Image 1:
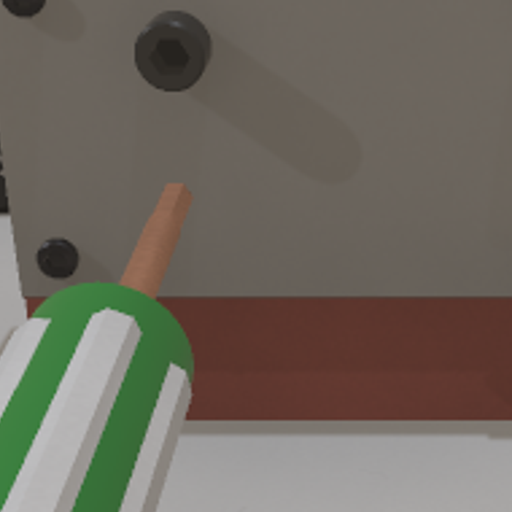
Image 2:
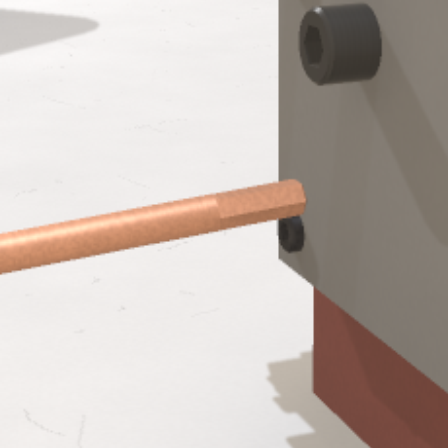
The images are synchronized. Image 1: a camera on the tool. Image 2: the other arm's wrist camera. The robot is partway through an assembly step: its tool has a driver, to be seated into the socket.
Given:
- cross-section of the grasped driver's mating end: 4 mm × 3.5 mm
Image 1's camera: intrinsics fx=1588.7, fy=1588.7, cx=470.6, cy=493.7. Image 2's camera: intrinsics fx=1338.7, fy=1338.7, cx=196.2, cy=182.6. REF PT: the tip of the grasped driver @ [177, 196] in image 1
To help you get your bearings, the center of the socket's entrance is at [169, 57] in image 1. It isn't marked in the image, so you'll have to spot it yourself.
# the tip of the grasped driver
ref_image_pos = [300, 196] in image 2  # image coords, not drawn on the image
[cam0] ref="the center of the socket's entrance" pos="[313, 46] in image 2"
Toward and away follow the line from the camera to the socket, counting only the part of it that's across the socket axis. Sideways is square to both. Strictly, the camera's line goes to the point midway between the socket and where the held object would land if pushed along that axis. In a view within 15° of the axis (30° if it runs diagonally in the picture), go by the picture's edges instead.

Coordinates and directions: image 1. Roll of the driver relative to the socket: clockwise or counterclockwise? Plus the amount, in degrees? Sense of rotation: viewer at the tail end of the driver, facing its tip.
0 deg
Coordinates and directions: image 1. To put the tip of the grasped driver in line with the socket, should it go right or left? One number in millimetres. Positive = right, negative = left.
-9
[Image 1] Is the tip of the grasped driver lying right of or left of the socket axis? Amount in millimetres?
right, 9 mm
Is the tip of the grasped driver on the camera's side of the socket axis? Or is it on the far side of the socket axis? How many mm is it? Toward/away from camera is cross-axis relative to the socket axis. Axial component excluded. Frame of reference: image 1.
far side, 14 mm
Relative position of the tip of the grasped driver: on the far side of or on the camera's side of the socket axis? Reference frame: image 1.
far side
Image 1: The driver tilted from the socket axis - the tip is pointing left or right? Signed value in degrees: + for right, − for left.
-2
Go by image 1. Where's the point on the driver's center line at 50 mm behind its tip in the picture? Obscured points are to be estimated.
[93, 395]
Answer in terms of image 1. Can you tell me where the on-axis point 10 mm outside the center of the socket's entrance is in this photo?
[154, 78]
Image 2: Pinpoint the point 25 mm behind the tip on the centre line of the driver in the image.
[76, 239]
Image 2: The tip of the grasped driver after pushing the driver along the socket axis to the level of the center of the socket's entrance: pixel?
[311, 194]
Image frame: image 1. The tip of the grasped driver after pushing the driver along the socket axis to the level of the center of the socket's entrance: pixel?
[178, 193]
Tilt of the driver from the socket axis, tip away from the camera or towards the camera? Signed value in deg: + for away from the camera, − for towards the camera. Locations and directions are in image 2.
-1
